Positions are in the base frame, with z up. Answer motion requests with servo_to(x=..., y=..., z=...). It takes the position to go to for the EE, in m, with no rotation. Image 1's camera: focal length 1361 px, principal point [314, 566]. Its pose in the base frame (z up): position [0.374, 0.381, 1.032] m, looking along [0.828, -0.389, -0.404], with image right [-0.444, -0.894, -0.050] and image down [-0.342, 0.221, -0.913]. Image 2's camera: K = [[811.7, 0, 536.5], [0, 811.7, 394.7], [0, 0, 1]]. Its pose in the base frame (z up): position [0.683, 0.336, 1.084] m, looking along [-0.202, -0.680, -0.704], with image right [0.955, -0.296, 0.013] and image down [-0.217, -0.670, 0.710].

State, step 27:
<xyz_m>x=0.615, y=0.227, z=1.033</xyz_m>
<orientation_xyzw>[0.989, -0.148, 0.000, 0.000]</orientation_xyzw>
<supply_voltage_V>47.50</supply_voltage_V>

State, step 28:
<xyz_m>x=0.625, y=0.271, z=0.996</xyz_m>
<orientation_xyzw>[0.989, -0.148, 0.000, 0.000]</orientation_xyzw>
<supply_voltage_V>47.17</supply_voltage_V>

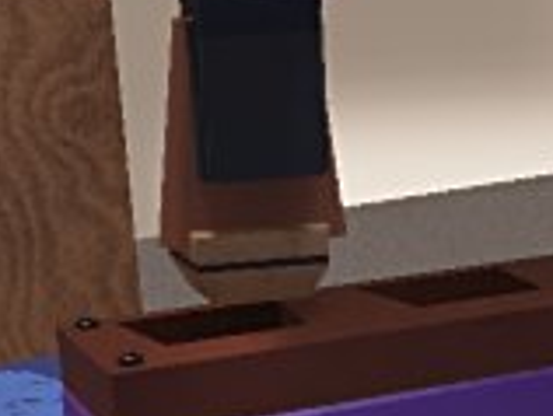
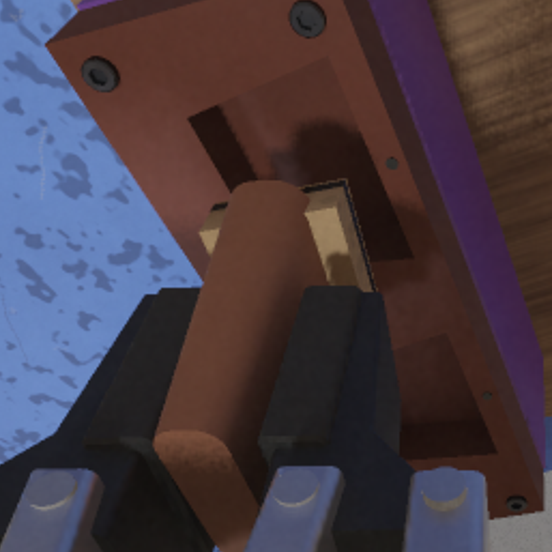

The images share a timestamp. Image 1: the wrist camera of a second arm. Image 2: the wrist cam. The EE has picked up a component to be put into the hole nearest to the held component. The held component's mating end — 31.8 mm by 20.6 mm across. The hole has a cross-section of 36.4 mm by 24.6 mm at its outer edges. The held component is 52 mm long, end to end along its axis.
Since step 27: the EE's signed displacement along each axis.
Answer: x=0.010, y=0.044, z=-0.037
